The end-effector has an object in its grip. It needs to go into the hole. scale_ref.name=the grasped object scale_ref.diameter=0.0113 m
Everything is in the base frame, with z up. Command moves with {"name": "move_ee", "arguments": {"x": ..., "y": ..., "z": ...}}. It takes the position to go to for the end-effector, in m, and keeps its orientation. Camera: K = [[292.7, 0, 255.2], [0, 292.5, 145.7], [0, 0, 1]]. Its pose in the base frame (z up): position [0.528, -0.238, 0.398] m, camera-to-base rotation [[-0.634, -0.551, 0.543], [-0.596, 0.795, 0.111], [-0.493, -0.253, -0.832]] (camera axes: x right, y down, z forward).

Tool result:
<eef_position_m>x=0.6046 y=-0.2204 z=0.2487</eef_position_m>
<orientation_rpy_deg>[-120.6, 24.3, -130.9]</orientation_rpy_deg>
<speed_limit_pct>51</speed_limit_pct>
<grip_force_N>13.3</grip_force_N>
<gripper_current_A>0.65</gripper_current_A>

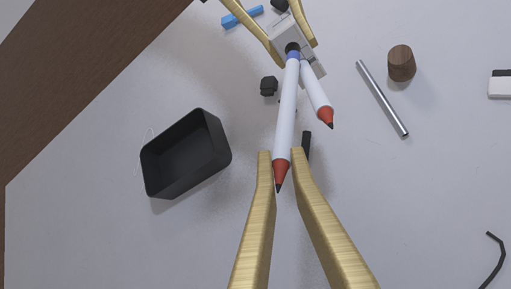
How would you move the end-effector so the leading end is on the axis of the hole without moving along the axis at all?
{"name": "move_ee", "arguments": {"x": 0.6054, "y": -0.2225, "z": 0.2511}}
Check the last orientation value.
[-120.6, 24.3, -130.9]
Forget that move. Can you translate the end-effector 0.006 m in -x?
{"name": "move_ee", "arguments": {"x": 0.5986, "y": -0.2204, "z": 0.2487}}
